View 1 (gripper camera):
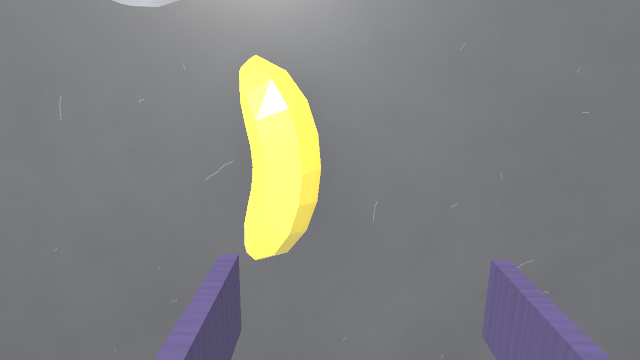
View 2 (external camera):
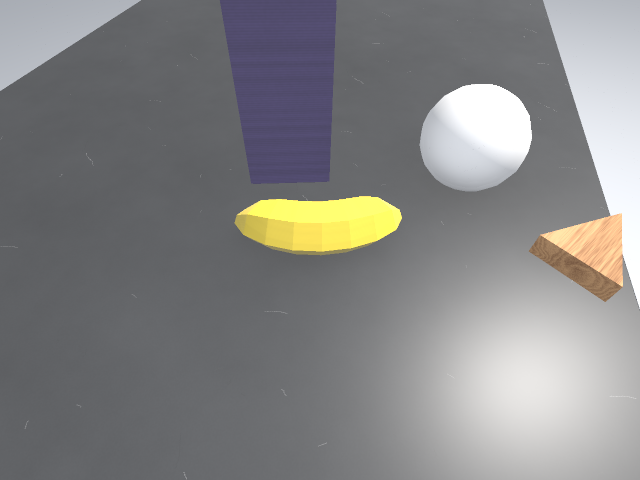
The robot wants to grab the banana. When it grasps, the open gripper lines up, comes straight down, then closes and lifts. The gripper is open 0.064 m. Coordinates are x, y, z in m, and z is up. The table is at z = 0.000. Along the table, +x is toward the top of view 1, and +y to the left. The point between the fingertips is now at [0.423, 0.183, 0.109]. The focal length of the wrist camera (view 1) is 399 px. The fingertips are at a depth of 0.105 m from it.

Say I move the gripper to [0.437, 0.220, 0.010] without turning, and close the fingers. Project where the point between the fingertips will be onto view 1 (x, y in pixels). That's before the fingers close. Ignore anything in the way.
[271, 164]

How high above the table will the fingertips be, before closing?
0.010 m

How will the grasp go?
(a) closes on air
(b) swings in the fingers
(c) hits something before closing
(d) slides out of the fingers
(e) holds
e
